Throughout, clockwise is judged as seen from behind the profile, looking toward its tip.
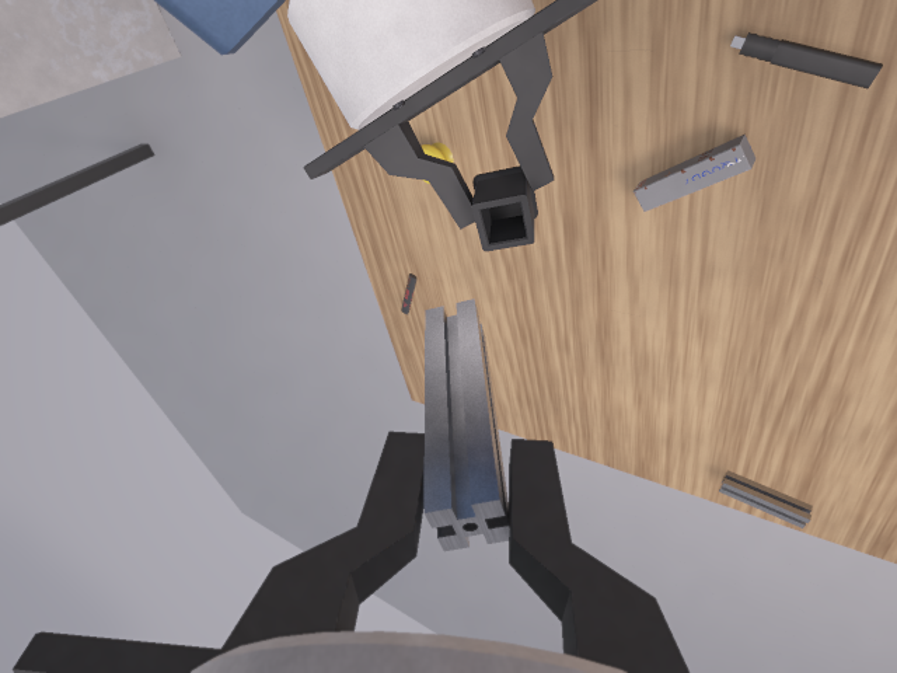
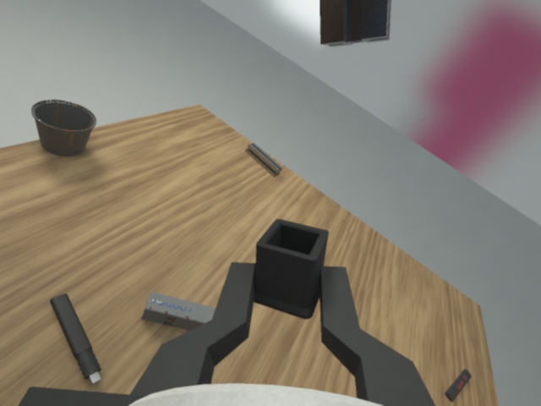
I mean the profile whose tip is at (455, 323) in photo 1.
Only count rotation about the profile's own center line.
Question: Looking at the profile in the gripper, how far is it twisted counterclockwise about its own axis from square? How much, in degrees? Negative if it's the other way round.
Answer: 14
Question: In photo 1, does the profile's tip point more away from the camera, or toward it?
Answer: away
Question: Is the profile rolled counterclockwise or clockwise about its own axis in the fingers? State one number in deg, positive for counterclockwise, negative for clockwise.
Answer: 14
